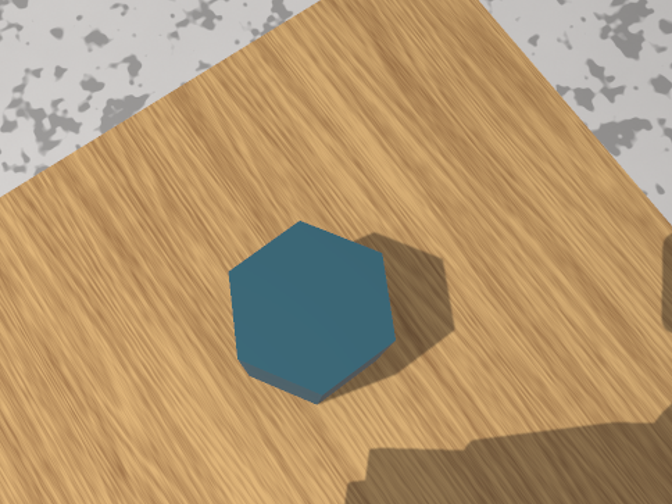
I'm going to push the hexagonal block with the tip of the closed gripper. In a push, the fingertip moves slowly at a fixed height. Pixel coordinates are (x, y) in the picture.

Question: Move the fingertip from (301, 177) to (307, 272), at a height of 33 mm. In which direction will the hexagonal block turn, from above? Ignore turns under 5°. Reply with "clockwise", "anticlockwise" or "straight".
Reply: straight
